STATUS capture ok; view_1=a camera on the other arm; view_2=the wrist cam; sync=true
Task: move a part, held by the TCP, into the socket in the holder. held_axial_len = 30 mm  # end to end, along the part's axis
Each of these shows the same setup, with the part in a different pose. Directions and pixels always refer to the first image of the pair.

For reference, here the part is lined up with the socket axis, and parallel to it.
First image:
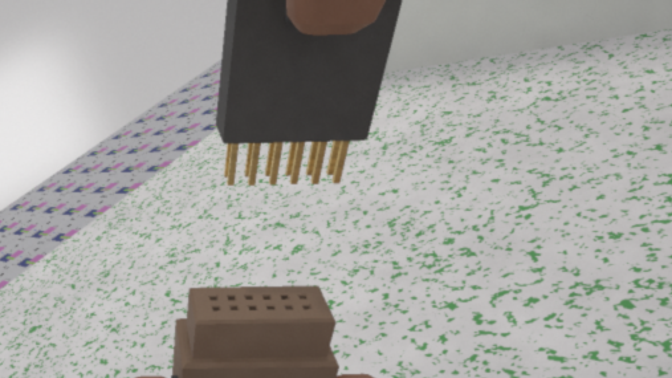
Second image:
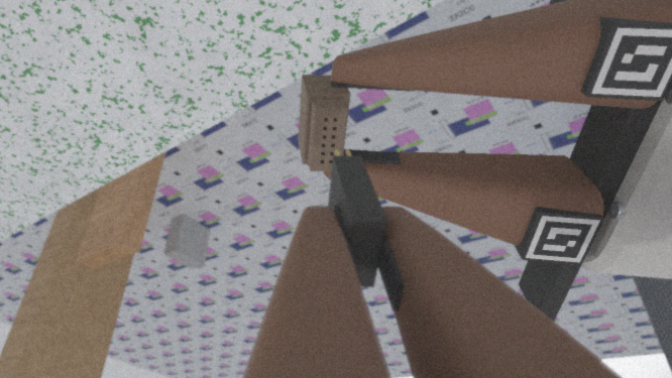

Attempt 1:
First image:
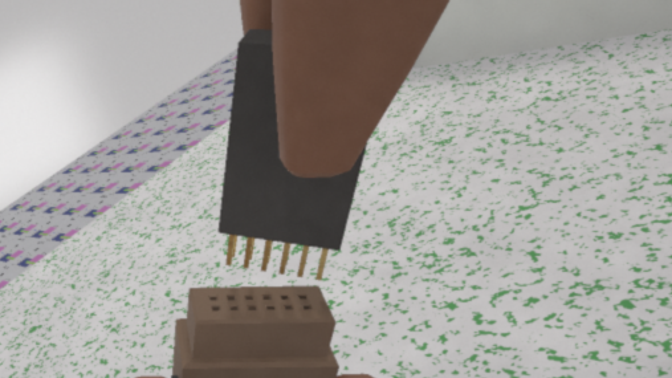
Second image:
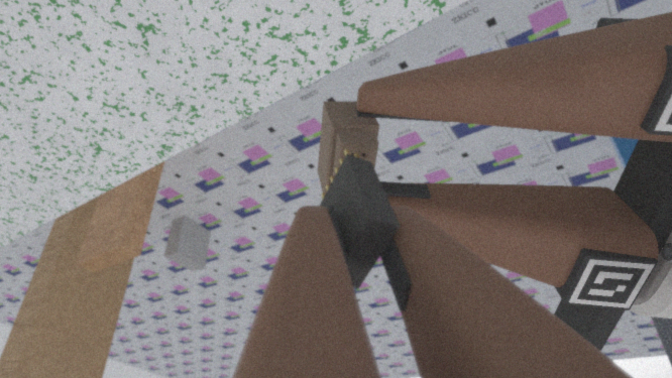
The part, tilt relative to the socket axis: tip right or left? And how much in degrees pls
0°

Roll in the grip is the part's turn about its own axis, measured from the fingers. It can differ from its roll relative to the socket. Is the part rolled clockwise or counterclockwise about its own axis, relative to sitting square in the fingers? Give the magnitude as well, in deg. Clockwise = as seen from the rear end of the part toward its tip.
20° clockwise

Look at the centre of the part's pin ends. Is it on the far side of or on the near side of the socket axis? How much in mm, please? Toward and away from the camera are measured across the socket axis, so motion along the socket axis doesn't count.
5.3 mm to the far side
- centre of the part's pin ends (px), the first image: [274, 267]

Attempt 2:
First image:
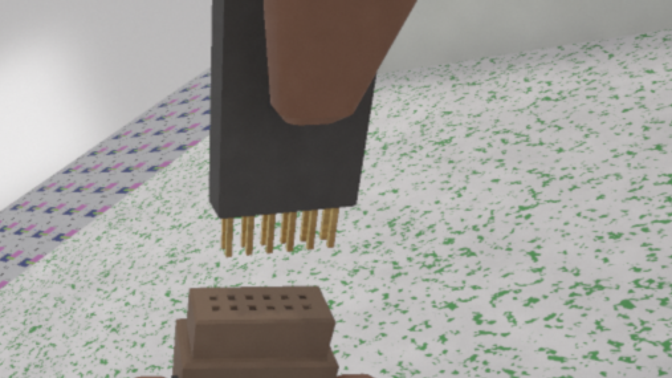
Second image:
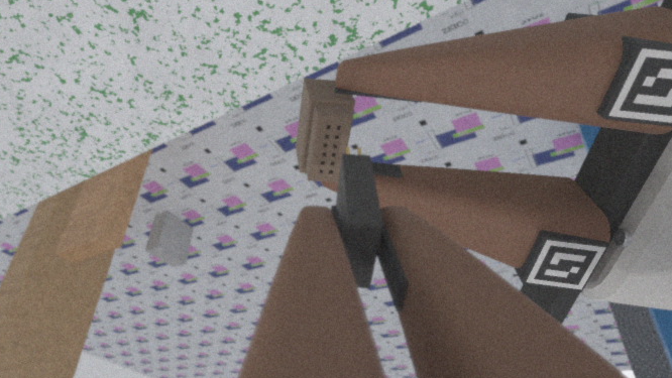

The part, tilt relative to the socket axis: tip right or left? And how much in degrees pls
5° right

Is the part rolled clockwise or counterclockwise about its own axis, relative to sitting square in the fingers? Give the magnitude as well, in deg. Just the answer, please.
0°

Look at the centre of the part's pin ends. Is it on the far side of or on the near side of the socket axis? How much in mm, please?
3.3 mm to the near side
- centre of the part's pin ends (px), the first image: [276, 247]
